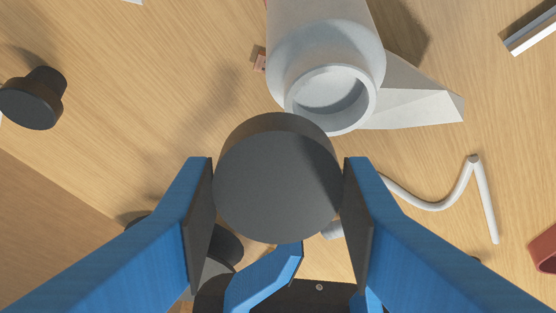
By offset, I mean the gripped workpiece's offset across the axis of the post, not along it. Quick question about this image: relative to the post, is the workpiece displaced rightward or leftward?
It's displaced leftward.
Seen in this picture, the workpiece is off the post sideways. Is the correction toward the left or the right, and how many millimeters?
Toward the right, 18.1 mm
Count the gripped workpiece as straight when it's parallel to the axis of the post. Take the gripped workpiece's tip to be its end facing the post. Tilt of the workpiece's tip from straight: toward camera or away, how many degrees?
Away, 21°
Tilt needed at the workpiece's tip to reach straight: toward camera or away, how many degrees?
Toward, 21°
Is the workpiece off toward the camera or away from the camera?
away from the camera
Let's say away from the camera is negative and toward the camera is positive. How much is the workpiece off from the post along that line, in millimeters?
-6.8 mm
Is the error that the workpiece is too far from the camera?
Yes
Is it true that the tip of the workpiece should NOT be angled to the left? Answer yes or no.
yes
